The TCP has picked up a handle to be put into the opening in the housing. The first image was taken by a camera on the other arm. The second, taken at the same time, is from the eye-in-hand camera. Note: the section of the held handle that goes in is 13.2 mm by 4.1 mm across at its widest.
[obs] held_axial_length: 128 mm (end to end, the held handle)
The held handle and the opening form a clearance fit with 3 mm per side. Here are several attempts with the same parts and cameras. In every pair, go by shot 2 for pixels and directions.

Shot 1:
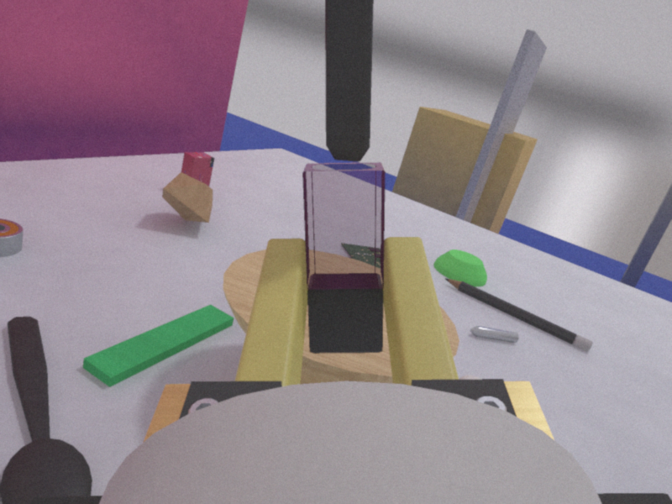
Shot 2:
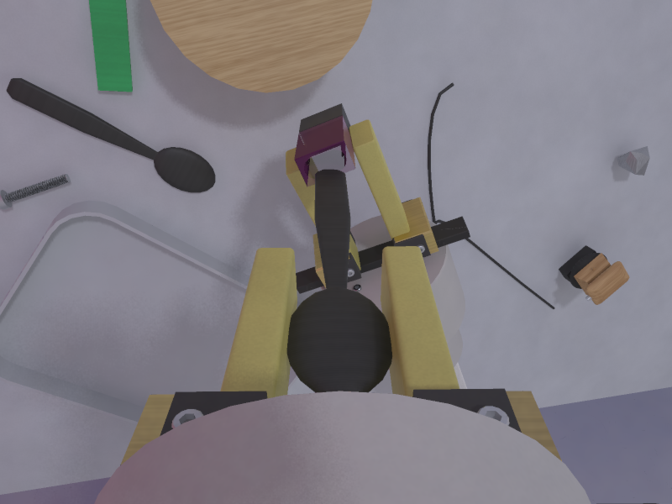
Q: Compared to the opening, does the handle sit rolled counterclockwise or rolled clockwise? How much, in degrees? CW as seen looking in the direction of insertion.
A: clockwise, 23 deg
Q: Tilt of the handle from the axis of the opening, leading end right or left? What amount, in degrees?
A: left, 1 deg
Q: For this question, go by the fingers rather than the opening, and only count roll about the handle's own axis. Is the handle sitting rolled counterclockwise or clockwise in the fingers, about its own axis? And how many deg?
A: clockwise, 2 deg
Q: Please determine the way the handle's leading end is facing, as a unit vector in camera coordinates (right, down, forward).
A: [-0.03, -0.53, 0.85]
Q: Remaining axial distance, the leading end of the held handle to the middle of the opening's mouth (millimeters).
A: 2.4 mm

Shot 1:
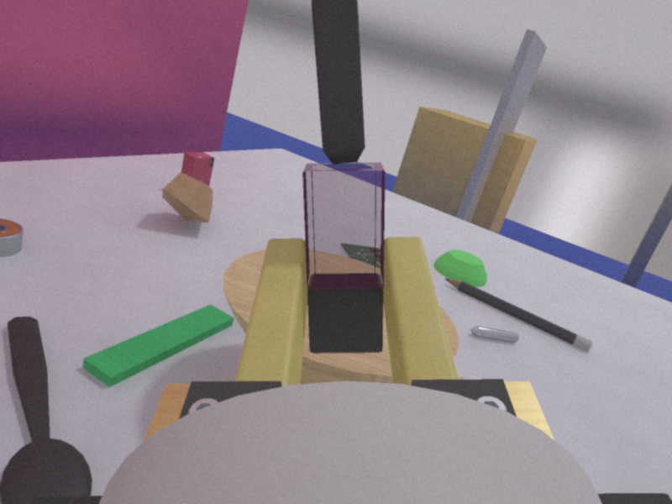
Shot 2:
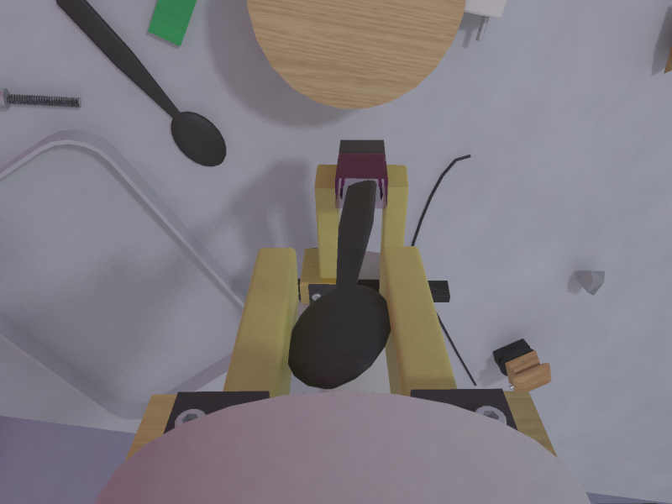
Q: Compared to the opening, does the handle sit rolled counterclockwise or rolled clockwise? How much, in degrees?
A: counterclockwise, 16 deg
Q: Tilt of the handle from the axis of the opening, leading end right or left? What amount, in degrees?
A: right, 3 deg
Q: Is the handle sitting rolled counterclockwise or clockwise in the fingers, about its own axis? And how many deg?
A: counterclockwise, 16 deg
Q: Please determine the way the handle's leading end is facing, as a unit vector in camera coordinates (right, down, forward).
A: [0.10, -0.47, 0.88]
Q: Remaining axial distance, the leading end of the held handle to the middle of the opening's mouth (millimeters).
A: 0.3 mm

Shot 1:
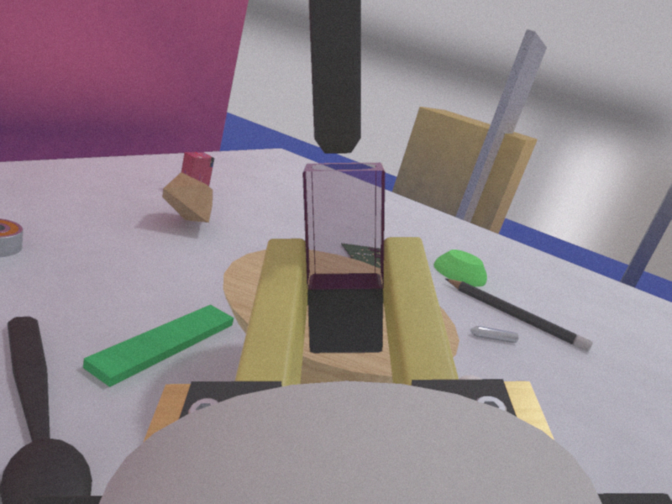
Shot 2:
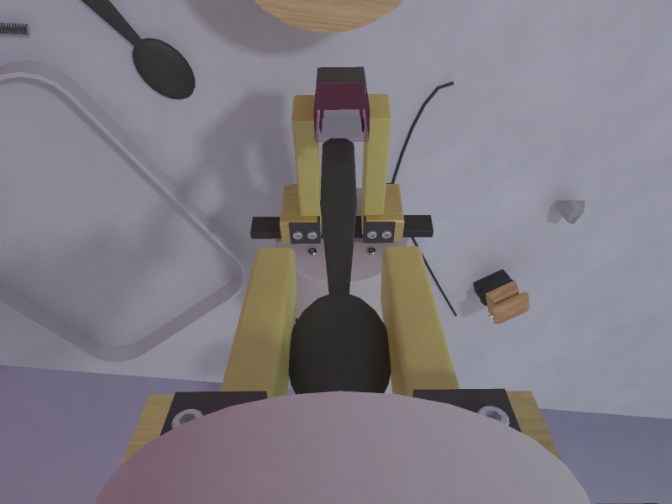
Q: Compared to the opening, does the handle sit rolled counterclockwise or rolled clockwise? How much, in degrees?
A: 0 deg
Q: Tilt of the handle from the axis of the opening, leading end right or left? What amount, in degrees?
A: 0 deg
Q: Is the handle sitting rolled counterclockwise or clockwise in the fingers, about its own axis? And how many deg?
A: 0 deg
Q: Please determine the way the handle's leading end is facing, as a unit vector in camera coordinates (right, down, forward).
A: [0.00, -0.68, 0.73]
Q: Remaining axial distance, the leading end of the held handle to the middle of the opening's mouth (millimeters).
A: 4.8 mm

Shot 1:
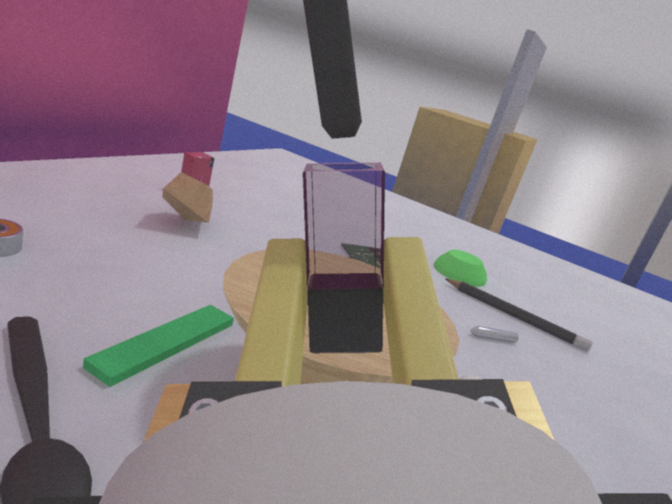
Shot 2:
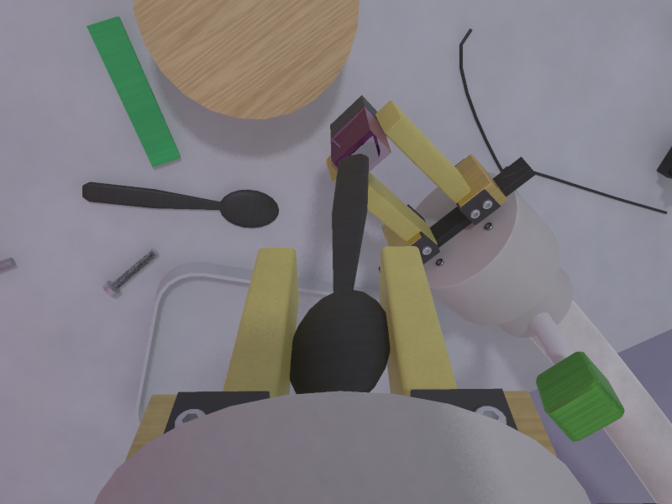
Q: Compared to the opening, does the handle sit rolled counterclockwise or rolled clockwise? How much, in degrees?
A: clockwise, 28 deg
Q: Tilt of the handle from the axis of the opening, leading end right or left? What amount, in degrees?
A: right, 6 deg
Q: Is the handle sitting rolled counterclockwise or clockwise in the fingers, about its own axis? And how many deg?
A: counterclockwise, 15 deg
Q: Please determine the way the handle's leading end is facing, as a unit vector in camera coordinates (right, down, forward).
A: [0.06, -0.60, 0.79]
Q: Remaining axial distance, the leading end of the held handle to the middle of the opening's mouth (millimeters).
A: 7.8 mm
